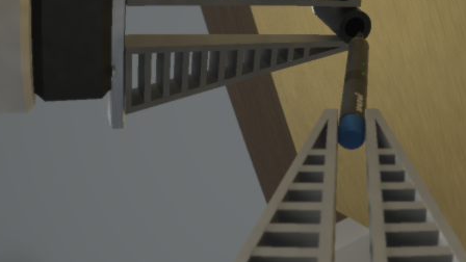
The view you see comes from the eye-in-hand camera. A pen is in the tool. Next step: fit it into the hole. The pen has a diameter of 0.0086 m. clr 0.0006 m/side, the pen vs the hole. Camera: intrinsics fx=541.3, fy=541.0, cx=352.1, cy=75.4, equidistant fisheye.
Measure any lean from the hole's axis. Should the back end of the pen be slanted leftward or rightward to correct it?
It should be slanted rightward.
